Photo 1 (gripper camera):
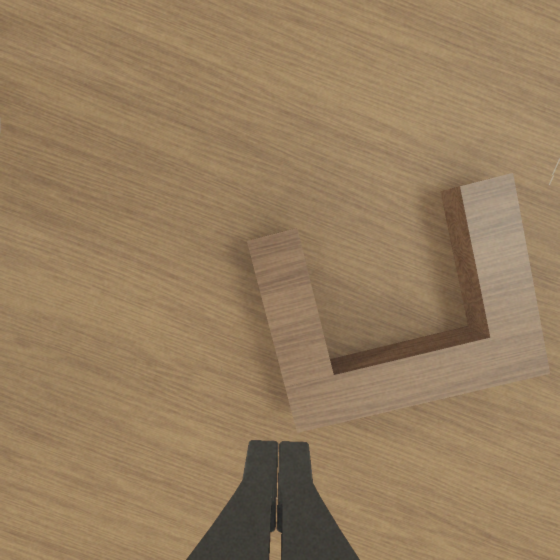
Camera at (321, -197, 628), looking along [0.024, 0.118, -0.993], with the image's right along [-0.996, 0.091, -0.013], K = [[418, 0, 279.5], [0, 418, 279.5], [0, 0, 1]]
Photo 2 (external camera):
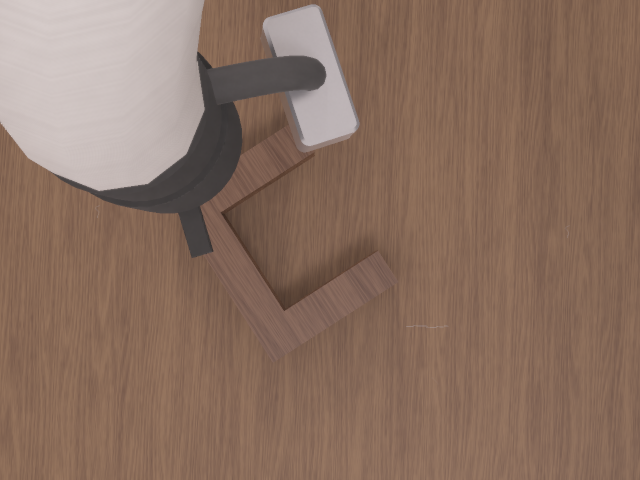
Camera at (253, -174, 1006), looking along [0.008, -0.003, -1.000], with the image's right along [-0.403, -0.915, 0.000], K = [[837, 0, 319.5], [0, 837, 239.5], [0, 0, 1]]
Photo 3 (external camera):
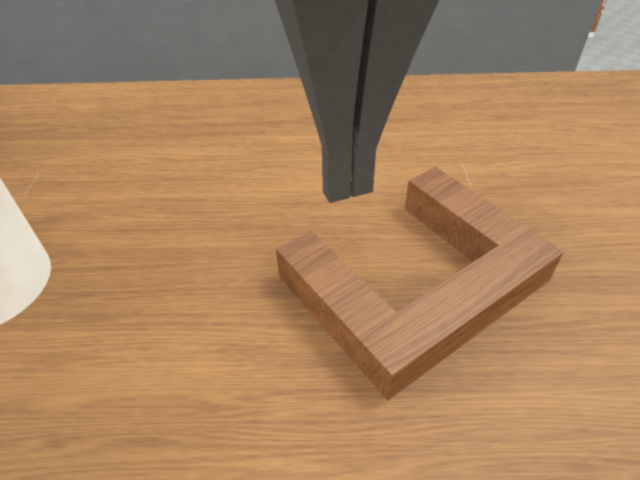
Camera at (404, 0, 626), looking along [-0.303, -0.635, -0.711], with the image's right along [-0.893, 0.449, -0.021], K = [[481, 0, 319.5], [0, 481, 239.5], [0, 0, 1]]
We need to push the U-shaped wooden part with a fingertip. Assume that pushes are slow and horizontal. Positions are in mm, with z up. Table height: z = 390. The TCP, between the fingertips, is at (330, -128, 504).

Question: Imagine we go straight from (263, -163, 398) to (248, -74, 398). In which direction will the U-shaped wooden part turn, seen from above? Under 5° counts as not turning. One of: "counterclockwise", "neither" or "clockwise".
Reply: clockwise
